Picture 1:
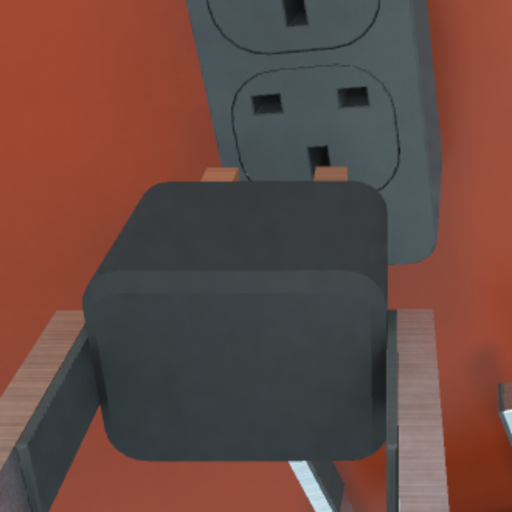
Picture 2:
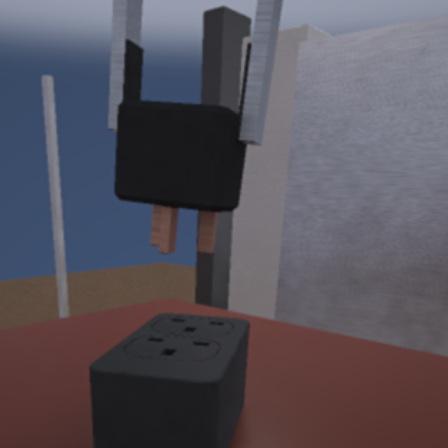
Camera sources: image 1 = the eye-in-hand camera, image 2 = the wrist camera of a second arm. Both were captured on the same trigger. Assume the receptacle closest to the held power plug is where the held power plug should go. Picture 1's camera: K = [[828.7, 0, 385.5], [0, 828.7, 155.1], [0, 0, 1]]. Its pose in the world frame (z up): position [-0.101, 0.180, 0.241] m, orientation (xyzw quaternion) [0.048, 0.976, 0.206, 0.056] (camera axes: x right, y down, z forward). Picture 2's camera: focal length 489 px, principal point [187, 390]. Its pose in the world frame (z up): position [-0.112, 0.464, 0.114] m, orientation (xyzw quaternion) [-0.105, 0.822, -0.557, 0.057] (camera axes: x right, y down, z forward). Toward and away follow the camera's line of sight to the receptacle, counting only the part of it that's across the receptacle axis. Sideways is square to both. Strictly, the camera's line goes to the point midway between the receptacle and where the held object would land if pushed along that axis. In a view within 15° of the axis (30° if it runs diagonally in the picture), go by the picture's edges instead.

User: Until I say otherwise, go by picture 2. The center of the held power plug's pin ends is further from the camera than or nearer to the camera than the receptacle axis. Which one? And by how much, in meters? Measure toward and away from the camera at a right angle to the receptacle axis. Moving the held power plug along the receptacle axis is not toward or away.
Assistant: 0.0002 m nearer
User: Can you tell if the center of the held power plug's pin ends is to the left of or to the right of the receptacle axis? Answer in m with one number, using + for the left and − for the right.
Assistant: +0.0002
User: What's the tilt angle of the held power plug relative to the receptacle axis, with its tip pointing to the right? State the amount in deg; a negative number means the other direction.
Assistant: -5
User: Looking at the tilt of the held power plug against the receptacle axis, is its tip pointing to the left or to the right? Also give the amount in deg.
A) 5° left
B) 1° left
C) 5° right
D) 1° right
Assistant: A
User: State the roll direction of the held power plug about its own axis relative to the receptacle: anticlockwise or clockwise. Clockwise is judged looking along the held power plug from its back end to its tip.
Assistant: clockwise
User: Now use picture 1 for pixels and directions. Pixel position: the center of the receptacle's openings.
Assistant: [315, 136]
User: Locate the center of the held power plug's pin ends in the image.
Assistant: [280, 216]
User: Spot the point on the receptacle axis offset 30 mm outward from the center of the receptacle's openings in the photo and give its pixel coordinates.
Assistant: [292, 188]
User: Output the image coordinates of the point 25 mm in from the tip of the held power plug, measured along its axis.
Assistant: [263, 281]
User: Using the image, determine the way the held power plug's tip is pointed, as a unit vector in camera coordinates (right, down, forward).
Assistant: [0.01, -0.40, 0.92]
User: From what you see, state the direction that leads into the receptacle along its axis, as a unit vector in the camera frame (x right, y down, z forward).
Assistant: [0.09, -0.41, 0.91]
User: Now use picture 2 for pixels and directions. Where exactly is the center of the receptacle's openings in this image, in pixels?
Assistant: [172, 347]
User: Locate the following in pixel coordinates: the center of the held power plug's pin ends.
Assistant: [173, 251]
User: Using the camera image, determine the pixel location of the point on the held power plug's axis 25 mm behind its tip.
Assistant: [179, 187]
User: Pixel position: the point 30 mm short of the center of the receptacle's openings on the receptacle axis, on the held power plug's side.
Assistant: [173, 280]
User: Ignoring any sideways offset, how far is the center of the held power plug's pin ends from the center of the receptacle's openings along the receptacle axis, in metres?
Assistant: 0.0423 m
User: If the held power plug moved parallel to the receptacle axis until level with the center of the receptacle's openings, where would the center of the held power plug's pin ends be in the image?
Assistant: [172, 347]
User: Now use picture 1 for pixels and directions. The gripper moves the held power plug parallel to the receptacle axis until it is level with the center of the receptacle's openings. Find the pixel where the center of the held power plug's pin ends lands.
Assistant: [315, 137]
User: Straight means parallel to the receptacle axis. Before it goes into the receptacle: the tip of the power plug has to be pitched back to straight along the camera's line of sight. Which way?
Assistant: Toward the lens
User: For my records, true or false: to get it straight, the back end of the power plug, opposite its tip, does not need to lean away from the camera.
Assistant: False
